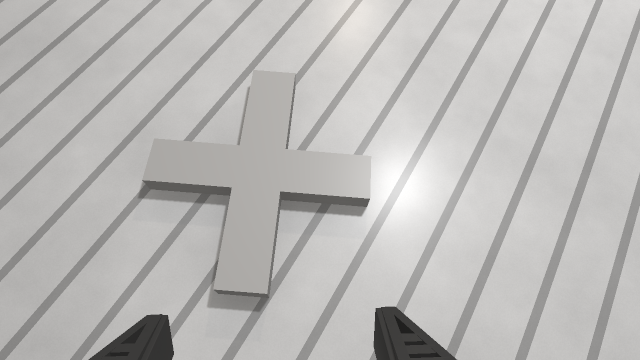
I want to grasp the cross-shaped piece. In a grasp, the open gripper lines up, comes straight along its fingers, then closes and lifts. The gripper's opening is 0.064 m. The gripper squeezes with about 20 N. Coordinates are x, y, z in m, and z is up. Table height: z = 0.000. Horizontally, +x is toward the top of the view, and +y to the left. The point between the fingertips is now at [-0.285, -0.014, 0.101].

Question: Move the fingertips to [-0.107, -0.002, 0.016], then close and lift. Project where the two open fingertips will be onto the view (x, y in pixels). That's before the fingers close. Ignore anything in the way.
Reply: [230, 66] and [323, 66]

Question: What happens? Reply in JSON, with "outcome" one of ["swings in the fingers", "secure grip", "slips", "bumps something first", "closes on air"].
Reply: {"outcome": "secure grip"}
